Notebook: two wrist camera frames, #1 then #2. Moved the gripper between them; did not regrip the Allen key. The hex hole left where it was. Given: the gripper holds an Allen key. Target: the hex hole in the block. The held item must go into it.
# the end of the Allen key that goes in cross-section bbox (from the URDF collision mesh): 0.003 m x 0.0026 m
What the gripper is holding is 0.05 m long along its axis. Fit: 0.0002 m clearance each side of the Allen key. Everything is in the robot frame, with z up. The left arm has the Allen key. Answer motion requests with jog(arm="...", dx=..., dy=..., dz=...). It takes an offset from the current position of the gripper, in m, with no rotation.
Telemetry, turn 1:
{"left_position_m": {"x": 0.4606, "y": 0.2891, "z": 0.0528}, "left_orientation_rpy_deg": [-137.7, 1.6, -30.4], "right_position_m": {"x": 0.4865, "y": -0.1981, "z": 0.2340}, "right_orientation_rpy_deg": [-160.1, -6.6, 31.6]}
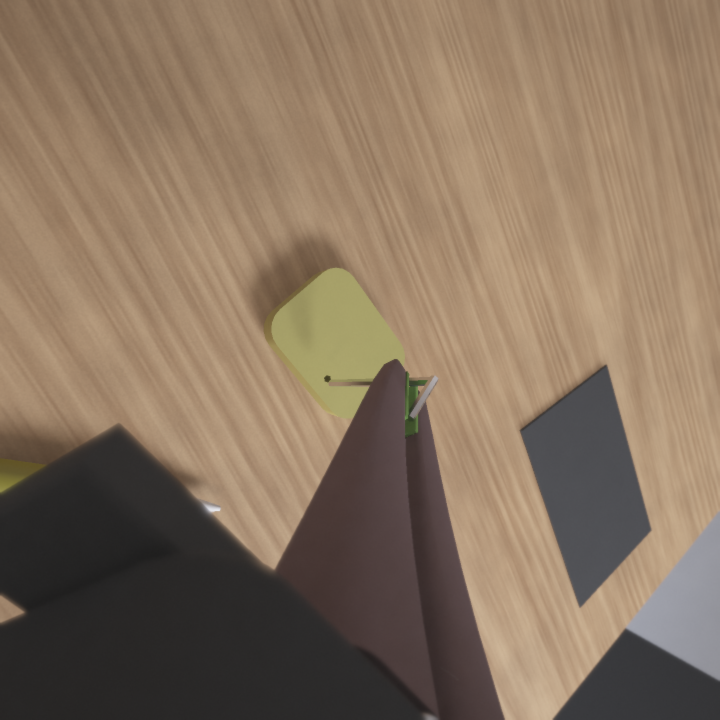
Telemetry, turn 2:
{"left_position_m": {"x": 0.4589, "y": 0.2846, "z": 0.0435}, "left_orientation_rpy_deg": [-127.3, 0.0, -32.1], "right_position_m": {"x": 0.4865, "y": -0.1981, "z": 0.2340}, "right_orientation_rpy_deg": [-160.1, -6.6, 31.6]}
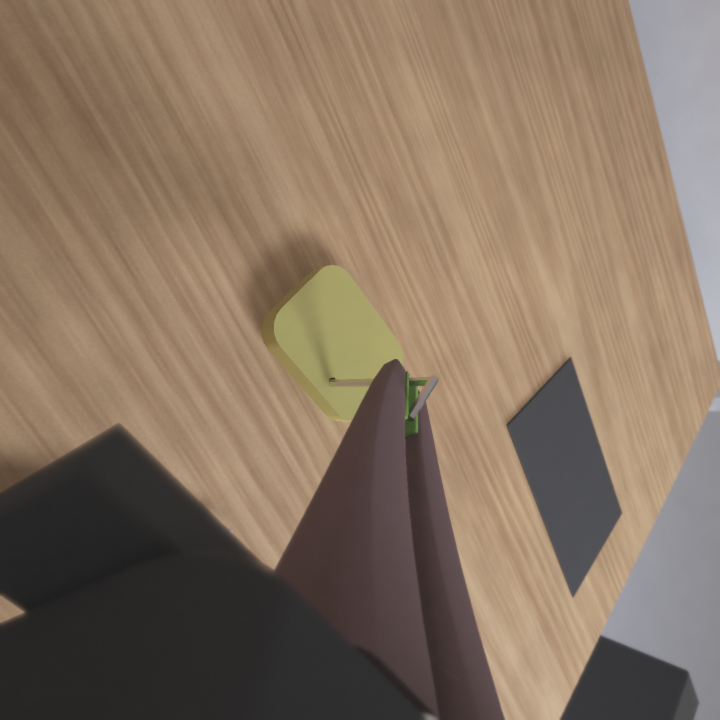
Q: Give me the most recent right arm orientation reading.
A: [-160.1, -6.6, 31.6]

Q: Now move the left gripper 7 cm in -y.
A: jog(arm="left", dx=0.0000, dy=-0.0700, dz=0.0000)

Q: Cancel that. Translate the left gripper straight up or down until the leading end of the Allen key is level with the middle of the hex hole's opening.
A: jog(arm="left", dx=0.0000, dy=0.0000, dz=-0.0004)
